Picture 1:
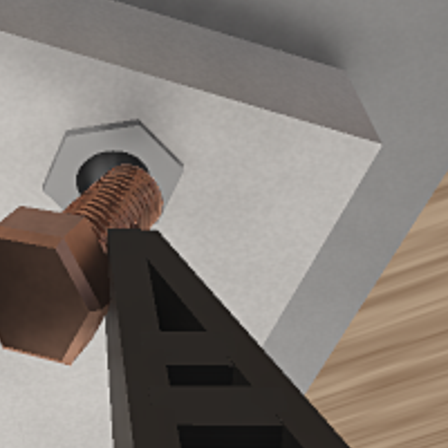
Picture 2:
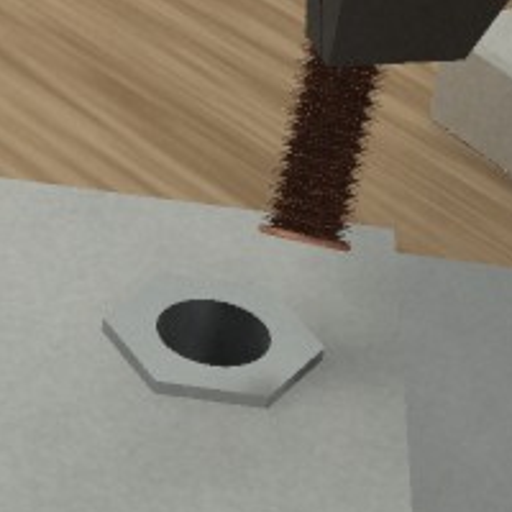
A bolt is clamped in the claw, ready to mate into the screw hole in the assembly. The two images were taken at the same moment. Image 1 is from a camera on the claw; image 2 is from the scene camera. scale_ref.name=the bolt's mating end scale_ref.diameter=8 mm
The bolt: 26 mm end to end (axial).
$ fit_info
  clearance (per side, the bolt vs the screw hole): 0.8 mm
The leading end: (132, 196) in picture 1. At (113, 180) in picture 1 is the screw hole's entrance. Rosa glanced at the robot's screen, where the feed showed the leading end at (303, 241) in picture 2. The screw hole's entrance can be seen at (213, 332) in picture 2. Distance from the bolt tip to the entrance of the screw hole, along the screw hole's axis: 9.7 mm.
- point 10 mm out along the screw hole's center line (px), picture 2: (230, 232)
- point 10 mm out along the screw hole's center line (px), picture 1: (119, 236)
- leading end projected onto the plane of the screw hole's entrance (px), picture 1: (125, 144)

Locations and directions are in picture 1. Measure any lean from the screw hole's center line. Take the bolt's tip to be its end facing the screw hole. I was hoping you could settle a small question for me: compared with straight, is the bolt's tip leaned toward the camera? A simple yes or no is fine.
No

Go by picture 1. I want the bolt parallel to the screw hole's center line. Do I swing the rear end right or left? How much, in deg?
right, 25°
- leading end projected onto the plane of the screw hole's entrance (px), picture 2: (285, 338)
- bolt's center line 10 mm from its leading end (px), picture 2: (330, 121)

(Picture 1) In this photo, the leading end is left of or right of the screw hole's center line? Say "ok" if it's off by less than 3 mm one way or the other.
ok

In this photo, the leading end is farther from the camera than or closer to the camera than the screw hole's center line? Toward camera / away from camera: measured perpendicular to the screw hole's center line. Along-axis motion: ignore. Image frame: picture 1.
closer

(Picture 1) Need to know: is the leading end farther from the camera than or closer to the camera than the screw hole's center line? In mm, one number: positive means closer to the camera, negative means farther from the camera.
6
